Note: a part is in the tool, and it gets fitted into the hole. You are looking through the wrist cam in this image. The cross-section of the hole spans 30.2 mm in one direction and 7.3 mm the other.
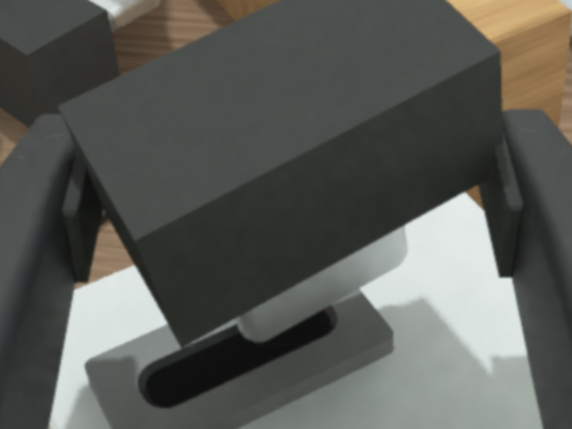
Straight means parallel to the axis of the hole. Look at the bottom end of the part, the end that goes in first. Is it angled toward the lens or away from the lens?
away
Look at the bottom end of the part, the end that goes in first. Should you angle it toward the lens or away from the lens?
toward
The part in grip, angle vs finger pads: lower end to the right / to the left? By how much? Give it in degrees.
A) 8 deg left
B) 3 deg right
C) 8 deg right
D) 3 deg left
C
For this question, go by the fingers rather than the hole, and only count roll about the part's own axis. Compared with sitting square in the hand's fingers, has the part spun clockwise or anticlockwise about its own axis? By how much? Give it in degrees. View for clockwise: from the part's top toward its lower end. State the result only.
Anticlockwise, 28 deg
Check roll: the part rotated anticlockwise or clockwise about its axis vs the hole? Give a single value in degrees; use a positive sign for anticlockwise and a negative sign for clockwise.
-1
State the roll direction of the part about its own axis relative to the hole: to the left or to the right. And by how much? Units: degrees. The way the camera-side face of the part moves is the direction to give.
Left, 1 deg
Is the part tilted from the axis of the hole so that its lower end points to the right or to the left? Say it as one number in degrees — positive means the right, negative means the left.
+6
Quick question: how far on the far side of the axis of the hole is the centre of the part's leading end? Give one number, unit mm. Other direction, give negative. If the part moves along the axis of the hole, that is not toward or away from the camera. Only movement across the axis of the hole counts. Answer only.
+5.5
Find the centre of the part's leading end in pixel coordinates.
(324, 289)
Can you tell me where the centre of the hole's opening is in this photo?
(239, 348)
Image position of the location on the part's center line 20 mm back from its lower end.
(305, 209)
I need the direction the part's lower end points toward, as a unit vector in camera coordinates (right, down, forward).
[0.14, 0.67, 0.73]
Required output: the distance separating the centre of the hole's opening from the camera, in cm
17.1 cm
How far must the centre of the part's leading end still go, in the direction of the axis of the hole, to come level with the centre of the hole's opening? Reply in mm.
5.0 mm
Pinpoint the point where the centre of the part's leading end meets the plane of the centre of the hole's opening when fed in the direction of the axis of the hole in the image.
(326, 311)
